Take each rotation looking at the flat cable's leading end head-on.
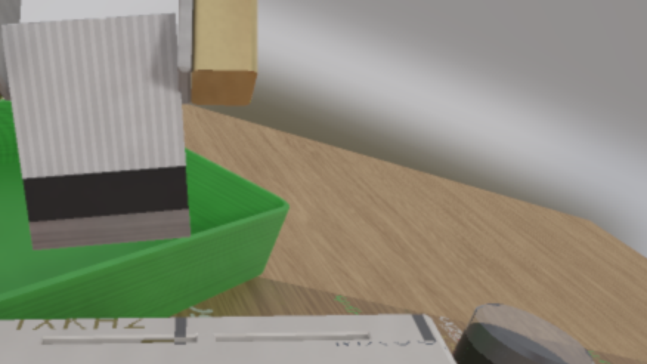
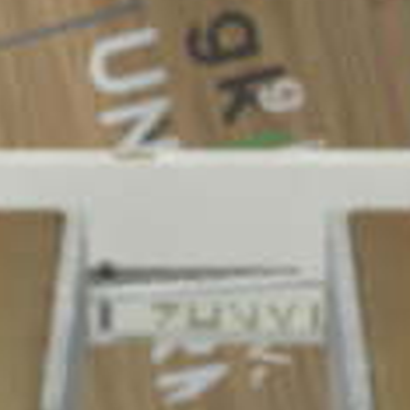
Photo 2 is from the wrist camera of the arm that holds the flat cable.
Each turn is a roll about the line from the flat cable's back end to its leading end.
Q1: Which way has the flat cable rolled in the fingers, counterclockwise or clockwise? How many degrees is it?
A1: clockwise, 4 degrees
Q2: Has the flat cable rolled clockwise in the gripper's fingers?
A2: yes
